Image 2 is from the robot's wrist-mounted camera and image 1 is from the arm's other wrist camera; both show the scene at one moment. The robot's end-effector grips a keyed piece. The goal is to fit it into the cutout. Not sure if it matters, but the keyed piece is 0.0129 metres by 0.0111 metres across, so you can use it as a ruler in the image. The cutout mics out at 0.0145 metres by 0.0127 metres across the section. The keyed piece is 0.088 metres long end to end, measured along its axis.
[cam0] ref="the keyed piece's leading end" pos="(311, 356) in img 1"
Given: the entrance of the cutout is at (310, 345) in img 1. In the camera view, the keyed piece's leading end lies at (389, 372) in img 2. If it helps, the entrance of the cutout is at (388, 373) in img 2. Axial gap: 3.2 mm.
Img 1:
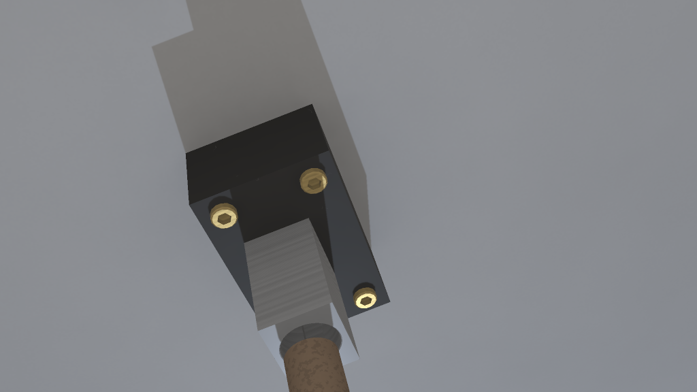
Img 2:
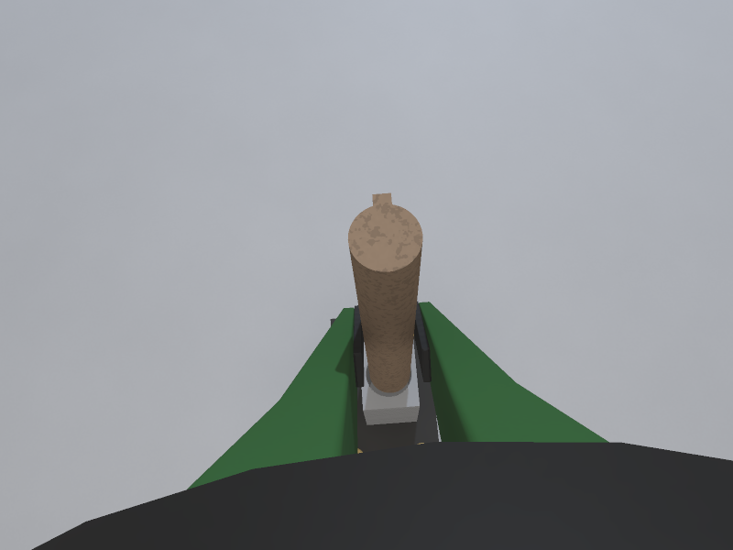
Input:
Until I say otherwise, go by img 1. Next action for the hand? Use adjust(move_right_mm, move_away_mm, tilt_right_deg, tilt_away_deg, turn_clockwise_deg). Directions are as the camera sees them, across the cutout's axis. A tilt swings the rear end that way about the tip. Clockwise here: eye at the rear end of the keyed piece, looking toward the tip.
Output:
adjust(0.4, 0.5, 0, 0, 0)
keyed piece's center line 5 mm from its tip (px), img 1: (315, 376)
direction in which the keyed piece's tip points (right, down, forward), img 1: [-0.22, -0.59, 0.78]
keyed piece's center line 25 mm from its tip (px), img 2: (389, 348)
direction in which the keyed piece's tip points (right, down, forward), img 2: [0.04, 0.37, 0.93]
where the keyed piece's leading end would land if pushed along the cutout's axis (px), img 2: (389, 375)
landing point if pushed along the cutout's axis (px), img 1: (308, 344)
